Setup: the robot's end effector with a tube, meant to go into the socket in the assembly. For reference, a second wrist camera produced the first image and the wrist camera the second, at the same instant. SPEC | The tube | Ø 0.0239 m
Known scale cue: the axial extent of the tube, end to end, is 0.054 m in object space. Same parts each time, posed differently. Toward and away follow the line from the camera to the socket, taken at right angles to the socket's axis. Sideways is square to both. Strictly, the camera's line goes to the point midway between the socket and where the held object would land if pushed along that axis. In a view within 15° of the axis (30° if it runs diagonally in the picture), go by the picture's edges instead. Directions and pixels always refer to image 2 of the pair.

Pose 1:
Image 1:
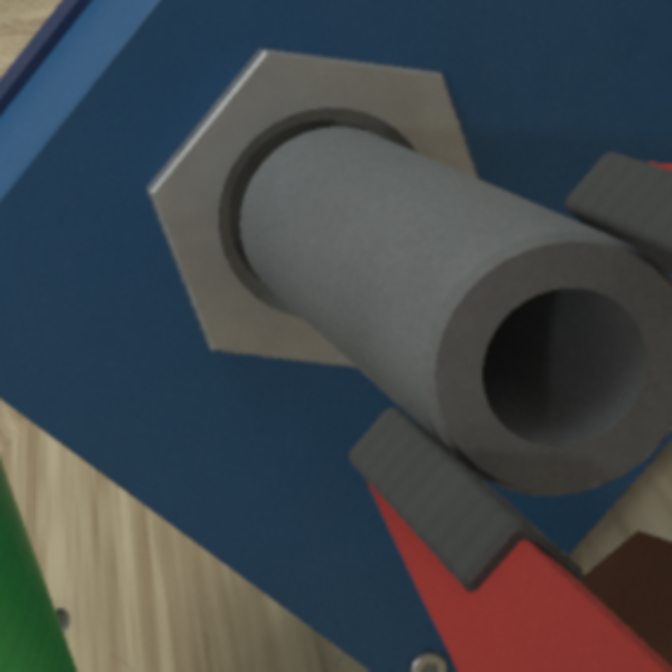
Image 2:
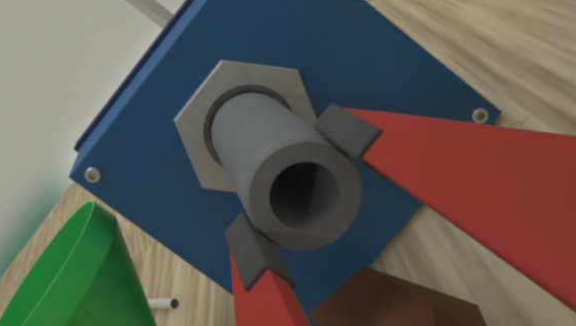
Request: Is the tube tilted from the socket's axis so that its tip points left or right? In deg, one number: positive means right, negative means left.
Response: 0
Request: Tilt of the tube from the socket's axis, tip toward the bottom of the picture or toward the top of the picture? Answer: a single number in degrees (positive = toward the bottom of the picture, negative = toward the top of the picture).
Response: 0
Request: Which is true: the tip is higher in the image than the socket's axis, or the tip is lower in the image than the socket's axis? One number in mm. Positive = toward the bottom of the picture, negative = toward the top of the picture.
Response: 0.0
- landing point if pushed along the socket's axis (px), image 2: x=249, y=130
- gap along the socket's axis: 2.5 mm

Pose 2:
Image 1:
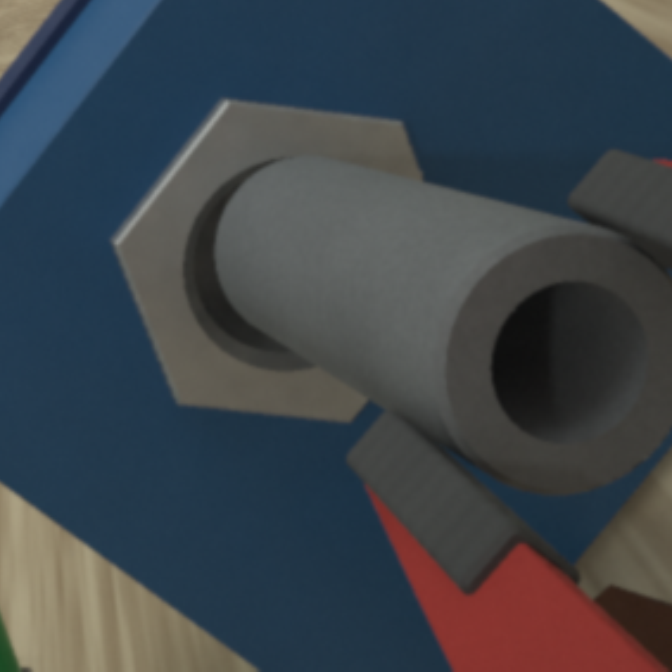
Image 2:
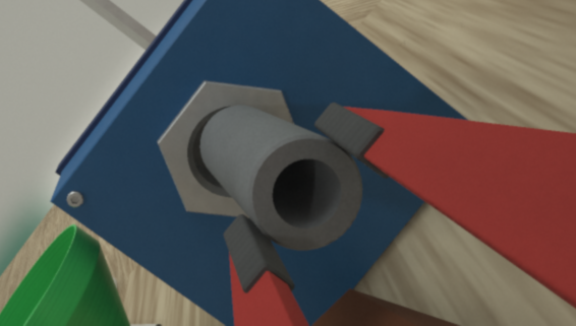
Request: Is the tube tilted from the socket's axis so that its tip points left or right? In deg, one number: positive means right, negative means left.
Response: -2
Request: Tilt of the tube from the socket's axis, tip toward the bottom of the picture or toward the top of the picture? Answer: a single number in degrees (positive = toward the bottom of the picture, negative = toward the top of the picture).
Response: 2
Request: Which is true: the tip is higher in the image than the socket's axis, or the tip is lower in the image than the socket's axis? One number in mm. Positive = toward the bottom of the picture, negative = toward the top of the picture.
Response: -2.4
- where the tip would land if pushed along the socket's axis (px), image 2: x=239, y=144
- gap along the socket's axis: 0.8 mm

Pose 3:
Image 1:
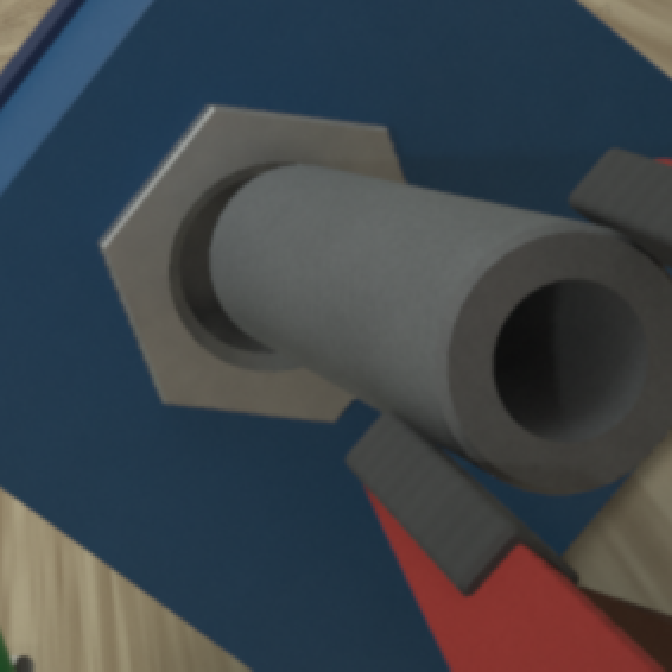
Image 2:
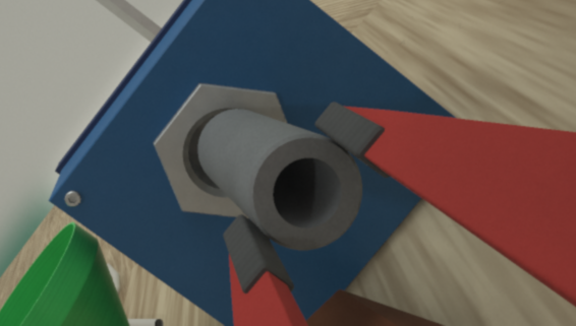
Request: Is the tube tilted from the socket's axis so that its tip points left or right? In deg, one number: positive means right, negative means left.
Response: -4
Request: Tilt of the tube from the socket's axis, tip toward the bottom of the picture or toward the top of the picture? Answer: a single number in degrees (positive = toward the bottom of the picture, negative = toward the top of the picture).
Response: 4
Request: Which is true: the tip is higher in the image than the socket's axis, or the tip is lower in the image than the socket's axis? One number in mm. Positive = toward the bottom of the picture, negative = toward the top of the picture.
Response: -2.3
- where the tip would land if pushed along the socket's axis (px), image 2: x=235, y=145
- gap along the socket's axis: 3.5 mm

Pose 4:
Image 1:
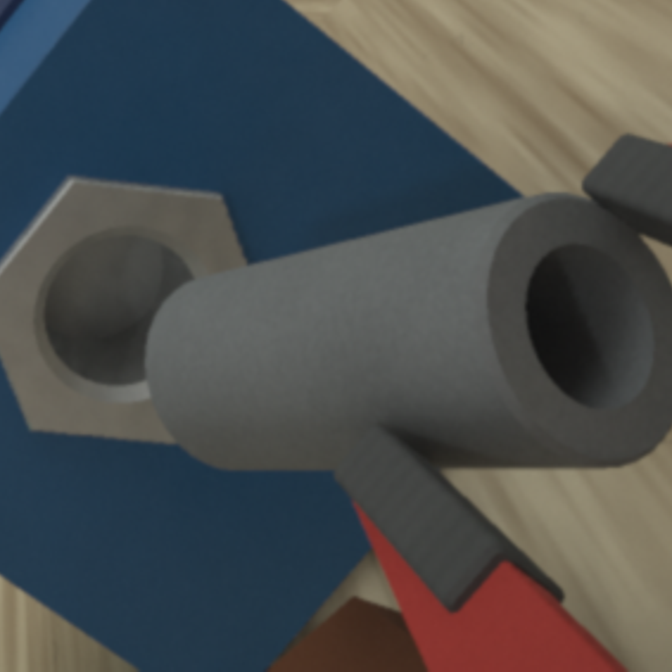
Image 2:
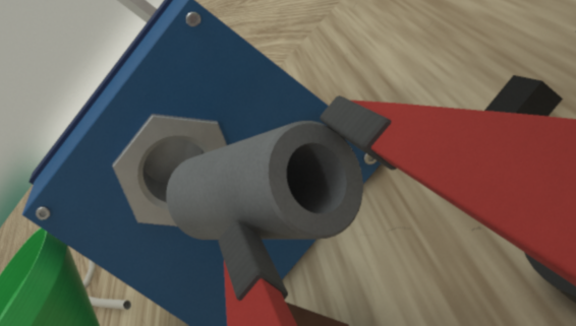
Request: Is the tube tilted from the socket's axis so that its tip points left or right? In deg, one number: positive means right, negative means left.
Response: -24
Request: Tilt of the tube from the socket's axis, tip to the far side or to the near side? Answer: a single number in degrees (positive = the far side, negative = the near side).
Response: 19
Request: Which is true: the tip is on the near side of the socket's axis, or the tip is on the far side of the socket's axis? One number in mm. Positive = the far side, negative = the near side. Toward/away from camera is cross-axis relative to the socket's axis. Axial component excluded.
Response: -3.6
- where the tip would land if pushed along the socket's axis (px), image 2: x=188, y=159
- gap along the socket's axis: 34.4 mm
